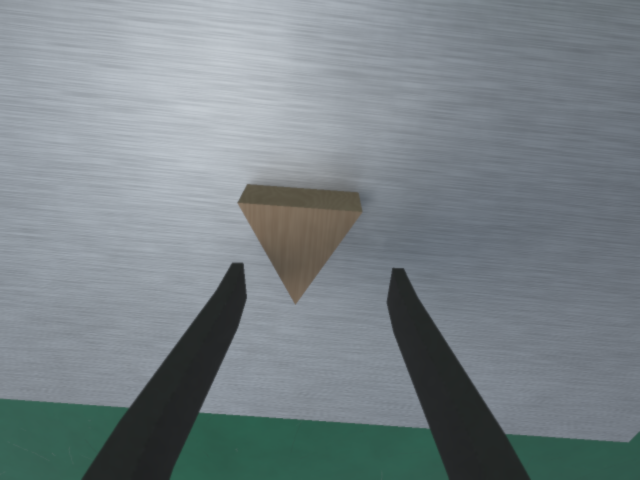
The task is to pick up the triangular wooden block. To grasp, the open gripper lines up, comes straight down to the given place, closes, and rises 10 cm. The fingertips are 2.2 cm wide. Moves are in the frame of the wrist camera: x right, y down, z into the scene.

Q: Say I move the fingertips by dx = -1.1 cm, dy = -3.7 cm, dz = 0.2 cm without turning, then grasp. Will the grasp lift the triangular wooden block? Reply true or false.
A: true
